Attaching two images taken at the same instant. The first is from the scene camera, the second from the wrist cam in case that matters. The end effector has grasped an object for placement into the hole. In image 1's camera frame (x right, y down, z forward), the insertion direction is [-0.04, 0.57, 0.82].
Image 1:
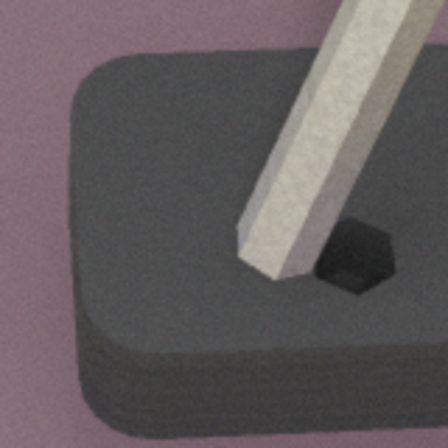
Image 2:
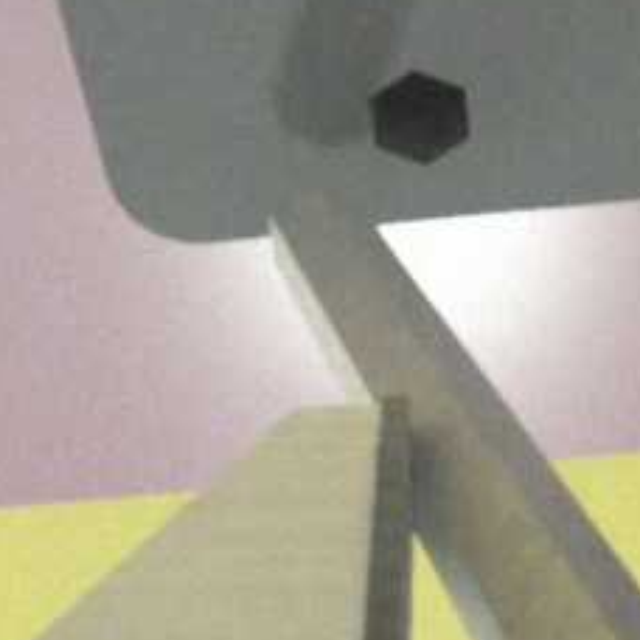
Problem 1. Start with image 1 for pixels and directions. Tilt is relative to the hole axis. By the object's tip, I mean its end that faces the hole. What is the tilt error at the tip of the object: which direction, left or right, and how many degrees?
Left, 14°
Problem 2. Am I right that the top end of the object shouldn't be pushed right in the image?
Yes
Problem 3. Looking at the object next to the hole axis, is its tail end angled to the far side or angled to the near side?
Far side
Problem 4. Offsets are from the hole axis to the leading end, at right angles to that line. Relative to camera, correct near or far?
Far
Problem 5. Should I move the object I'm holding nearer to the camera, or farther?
I should move it farther.
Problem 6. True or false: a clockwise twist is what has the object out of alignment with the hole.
True
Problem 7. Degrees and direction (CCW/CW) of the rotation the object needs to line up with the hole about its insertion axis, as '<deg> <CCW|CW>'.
5 CCW
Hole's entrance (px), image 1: (353, 255)
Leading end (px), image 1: (271, 252)
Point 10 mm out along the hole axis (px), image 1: (362, 197)
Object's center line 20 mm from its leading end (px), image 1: (347, 96)
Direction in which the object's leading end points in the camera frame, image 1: [-0.32, 0.71, 0.62]
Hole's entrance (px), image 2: (419, 118)
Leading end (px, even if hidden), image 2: (314, 229)
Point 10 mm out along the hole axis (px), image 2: (419, 189)
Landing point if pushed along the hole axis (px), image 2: (320, 174)
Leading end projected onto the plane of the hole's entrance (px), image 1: (266, 297)
